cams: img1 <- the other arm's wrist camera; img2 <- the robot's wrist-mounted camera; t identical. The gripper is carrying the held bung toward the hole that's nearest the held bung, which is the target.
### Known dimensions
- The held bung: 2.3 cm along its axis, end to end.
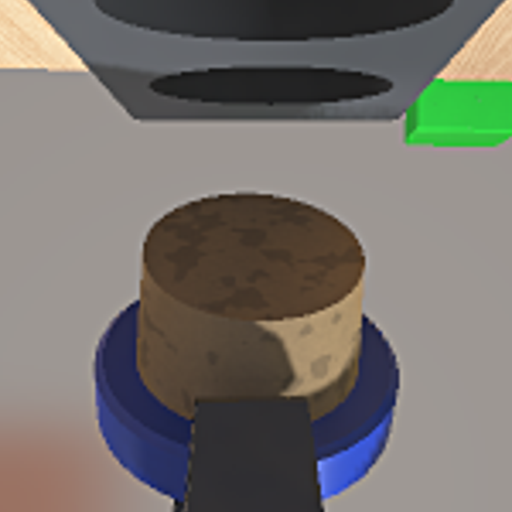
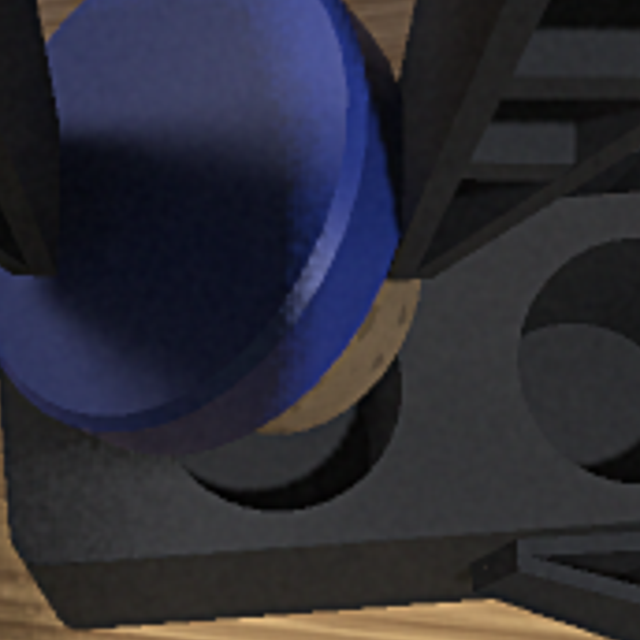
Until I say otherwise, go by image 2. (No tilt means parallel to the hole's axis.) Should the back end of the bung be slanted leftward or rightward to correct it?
It should be slanted rightward.

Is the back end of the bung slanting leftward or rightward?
It slants leftward.

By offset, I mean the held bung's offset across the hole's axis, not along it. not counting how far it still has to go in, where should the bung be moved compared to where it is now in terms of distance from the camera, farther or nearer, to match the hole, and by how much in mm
nearer, 1.9 mm

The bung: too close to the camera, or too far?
Too far

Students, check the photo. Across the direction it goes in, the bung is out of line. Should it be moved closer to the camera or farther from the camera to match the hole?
Closer
